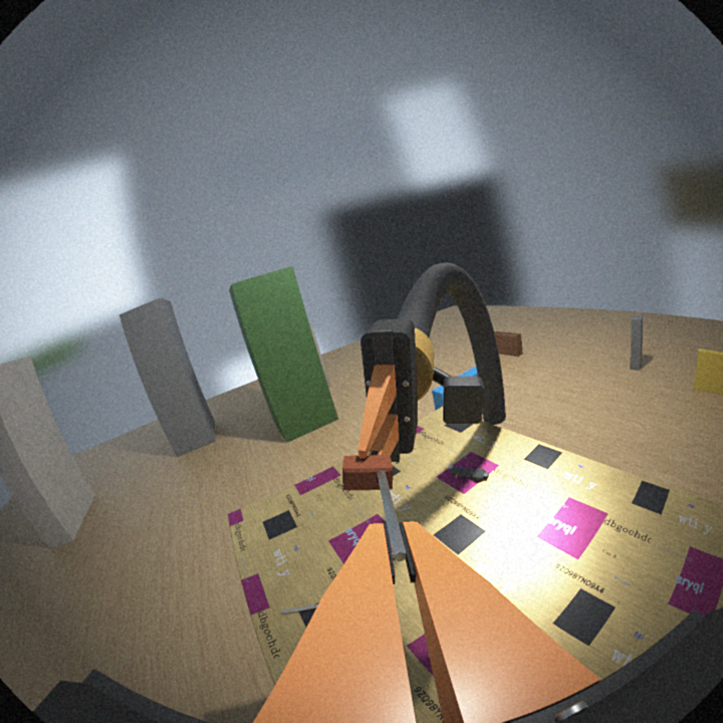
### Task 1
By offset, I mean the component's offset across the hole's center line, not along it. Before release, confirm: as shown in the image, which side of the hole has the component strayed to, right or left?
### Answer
Right

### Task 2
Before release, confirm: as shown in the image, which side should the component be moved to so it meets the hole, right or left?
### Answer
Left

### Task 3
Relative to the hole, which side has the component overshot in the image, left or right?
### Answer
Right

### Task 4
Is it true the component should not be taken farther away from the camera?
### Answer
No

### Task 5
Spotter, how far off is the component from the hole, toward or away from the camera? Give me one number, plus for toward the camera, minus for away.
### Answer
+4.1 mm

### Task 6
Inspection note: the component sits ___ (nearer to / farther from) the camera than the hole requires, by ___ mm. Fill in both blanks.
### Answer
Nearer to, 4.1 mm
